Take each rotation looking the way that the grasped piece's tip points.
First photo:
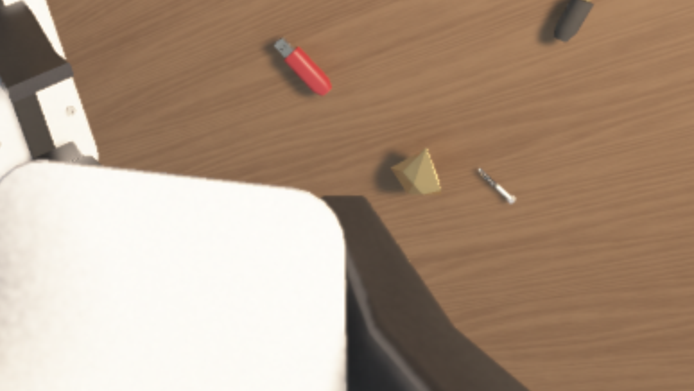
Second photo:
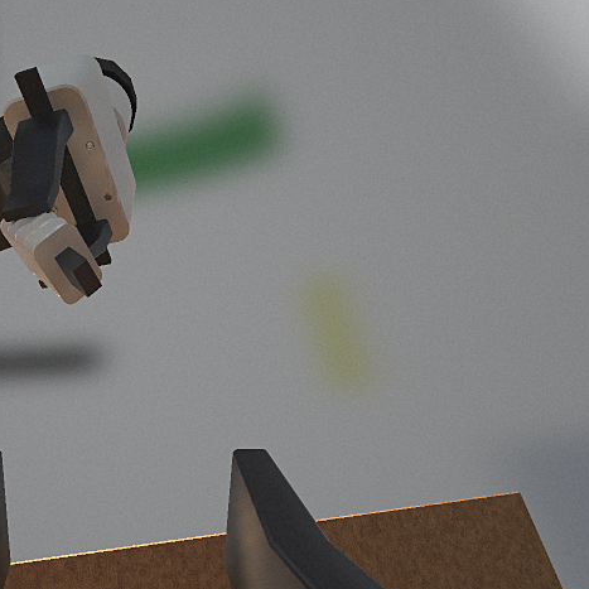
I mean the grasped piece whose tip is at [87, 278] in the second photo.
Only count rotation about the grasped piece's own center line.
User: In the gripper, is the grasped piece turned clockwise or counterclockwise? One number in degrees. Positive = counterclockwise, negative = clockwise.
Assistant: -6
